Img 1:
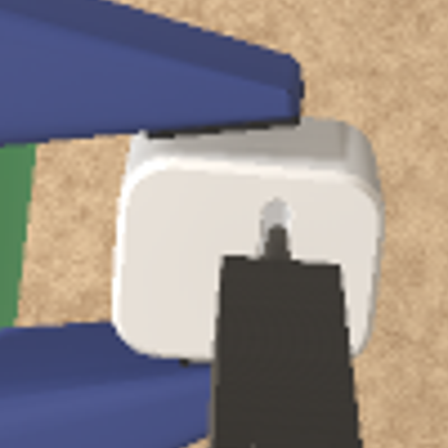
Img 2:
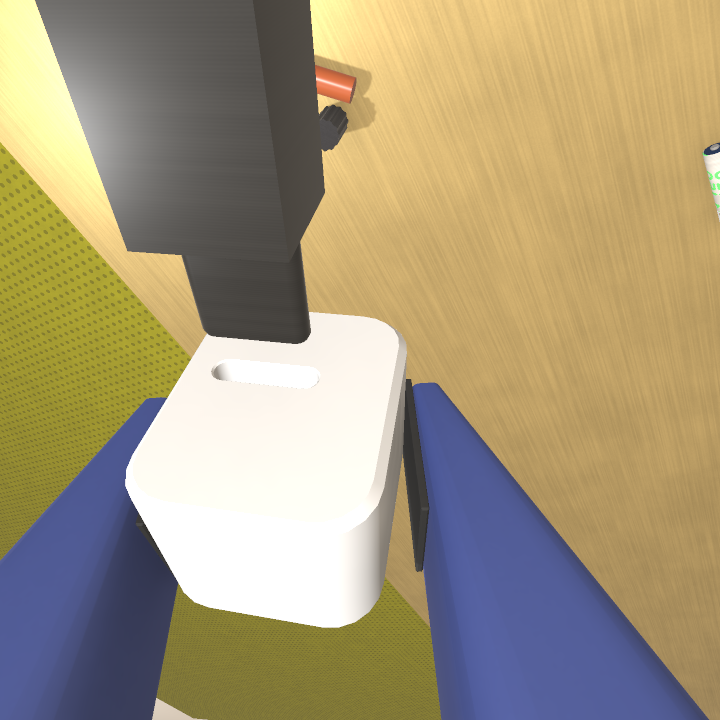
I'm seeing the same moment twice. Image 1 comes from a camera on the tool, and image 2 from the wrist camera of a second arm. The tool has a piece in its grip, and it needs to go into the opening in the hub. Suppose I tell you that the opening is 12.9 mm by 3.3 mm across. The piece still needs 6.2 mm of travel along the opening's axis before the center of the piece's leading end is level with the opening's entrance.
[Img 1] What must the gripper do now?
It's lined up and straight, so slide it straight in.

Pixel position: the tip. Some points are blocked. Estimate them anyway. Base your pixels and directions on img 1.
(273, 270)

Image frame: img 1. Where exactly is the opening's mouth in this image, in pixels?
(273, 250)

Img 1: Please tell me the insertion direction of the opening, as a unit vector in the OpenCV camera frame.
[-0.01, -0.30, 0.95]

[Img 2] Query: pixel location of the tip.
(257, 332)

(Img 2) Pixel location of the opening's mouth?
(265, 373)

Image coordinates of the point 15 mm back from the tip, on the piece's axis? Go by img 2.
(230, 205)

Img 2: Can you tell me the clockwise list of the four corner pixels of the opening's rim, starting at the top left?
(219, 359), (320, 369), (314, 388), (209, 377)

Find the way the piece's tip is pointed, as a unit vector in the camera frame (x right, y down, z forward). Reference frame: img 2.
[0.03, 0.74, 0.67]

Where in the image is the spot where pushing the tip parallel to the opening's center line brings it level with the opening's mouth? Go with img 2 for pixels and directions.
(265, 373)

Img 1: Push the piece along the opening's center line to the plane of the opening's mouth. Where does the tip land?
(273, 250)
